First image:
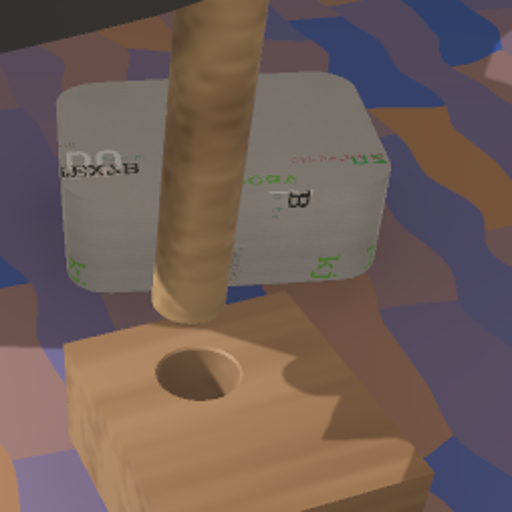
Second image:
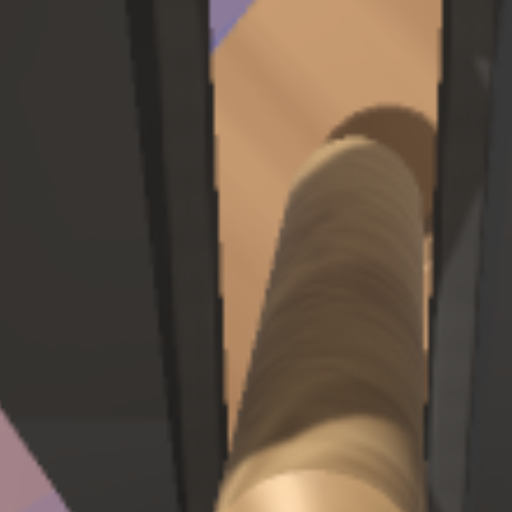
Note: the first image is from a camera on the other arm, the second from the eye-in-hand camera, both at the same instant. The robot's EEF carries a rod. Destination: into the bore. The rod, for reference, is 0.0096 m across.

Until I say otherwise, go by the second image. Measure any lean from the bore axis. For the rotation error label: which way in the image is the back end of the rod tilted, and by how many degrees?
Left, 1.8°
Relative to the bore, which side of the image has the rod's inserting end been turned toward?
Right
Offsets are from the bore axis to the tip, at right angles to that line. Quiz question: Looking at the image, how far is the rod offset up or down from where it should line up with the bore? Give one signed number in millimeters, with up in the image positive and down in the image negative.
+1.1 mm
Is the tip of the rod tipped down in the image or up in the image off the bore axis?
up
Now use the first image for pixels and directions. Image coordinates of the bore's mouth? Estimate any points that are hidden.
(198, 372)
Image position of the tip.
(187, 308)
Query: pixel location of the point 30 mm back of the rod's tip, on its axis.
(212, 85)
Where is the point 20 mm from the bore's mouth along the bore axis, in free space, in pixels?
(206, 245)
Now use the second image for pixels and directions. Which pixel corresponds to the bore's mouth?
(386, 196)
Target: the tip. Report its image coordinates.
(354, 210)
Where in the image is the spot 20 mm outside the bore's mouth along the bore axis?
(392, 252)
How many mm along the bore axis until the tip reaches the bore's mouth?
11.9 mm
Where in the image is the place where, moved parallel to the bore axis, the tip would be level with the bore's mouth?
(354, 180)
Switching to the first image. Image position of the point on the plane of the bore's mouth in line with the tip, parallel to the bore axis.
(184, 381)
